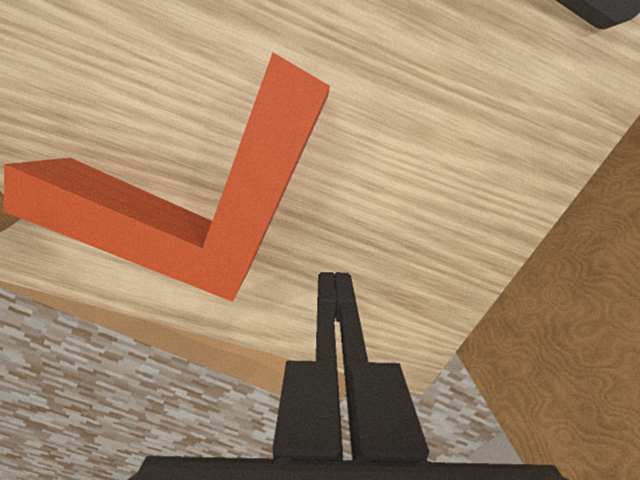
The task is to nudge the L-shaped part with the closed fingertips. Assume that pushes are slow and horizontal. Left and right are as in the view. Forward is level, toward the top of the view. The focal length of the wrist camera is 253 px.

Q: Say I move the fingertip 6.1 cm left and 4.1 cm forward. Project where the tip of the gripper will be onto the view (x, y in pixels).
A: (230, 221)

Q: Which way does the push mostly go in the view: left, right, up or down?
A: left

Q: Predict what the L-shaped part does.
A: It slides along with almost no turn.
